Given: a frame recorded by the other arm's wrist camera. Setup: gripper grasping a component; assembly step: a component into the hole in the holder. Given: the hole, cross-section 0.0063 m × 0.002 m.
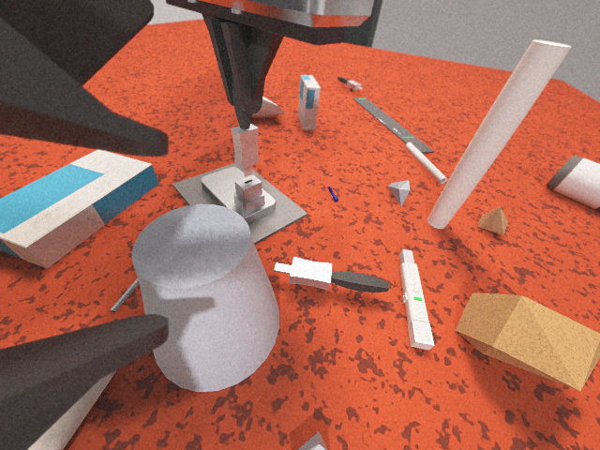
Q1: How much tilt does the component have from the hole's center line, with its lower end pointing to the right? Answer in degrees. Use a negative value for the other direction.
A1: 0
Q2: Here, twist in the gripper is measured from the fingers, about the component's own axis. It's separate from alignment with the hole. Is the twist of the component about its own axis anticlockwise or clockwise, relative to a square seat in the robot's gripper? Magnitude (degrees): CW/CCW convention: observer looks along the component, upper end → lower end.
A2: Unclear from this view: somewhere between 10° clockwise and 42° anticlockwise. I'd look again from closer, or from another side.
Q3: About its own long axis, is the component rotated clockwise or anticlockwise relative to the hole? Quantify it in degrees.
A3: Hard to tell from this view: probably between 7° clockwise and 46° anticlockwise. I'd look again from closer, or from another side.
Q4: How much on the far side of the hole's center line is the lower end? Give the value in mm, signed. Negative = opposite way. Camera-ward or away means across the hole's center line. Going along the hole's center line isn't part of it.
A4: -0.1
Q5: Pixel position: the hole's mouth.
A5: x=248, y=181
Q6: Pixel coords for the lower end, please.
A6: x=248, y=175
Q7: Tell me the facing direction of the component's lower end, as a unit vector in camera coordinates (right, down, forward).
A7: [-0.09, 0.72, 0.68]
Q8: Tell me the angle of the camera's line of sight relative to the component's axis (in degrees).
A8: 56°
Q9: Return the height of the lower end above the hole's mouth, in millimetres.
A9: 5.2 mm
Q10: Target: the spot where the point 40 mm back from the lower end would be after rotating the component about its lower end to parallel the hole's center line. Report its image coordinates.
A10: x=244, y=121
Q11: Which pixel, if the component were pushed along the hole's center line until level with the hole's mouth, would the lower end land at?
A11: x=248, y=181
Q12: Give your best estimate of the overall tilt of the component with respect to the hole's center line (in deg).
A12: 0°
